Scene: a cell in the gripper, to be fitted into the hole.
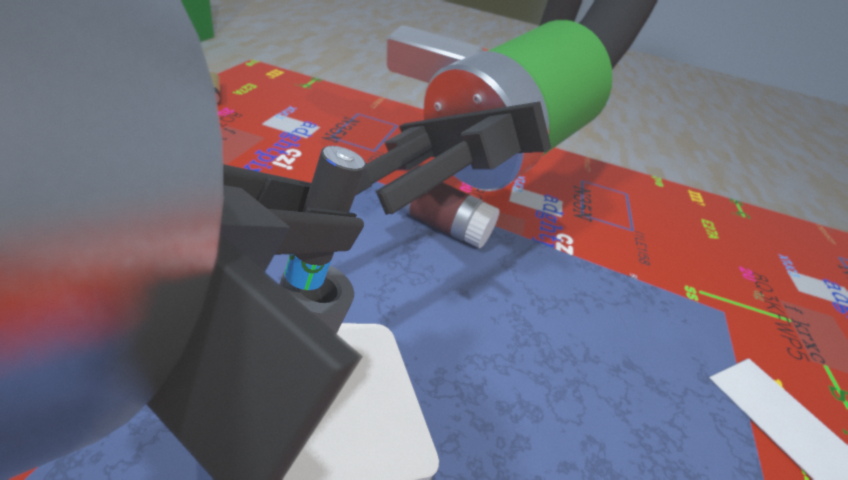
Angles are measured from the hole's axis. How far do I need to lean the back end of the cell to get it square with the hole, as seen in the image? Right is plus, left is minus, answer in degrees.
2°

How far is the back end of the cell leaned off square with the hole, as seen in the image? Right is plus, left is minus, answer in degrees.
-2°

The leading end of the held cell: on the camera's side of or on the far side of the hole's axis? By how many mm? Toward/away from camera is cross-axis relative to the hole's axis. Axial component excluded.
4 mm to the camera's side

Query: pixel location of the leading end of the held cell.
(304, 276)

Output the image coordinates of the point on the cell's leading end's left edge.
(285, 270)

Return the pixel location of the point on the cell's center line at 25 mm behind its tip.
(322, 222)

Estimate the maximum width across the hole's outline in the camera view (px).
41

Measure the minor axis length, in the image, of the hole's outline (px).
27

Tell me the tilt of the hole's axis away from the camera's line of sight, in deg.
49

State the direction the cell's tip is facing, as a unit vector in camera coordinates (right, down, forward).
[-0.38, 0.77, 0.51]

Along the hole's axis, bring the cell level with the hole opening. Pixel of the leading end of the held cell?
(300, 286)

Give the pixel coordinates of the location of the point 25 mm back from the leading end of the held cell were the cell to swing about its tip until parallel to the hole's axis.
(325, 223)

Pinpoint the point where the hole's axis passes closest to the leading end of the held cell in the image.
(323, 275)
